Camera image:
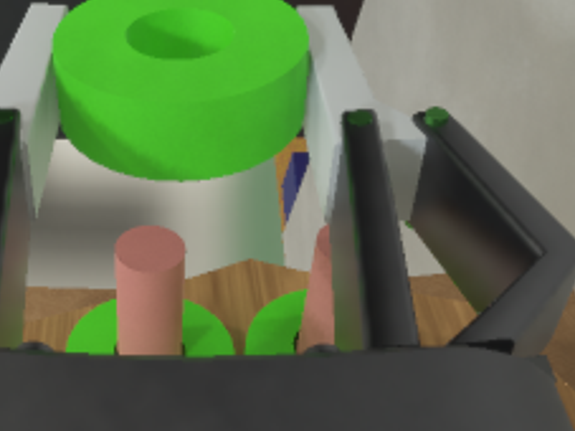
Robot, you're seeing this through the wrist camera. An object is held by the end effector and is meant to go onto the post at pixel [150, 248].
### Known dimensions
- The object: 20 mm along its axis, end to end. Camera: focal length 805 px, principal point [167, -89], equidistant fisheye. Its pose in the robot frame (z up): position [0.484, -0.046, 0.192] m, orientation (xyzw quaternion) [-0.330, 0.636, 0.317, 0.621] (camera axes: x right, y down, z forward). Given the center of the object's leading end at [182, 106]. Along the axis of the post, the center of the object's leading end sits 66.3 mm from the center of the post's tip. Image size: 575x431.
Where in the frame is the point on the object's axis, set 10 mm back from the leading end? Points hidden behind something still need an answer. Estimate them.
[181, 69]
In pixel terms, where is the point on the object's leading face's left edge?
[61, 108]
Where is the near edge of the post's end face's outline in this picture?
[149, 272]
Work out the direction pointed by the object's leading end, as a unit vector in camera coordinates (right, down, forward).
[0.03, 0.94, 0.33]
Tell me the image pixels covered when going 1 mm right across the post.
3.4
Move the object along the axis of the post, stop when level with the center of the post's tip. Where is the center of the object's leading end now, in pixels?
[176, 301]
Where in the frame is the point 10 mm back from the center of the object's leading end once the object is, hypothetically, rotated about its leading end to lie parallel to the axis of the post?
[183, 69]
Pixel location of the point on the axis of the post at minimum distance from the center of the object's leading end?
[151, 59]
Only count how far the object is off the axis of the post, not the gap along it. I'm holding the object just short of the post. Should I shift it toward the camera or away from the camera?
I should shift it away from the camera.
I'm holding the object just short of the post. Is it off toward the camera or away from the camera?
It's off toward the camera.
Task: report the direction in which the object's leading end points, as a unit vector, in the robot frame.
[-0.57, 0.82, -0.05]
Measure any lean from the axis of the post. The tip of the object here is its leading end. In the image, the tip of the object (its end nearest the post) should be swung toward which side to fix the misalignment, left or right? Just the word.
left
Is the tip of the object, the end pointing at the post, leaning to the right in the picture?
Yes
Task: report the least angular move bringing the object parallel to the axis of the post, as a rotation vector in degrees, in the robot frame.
[2, 2, 0]
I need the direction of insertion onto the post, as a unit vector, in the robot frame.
[-0.57, 0.82, 0.00]
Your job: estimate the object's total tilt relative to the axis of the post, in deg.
3
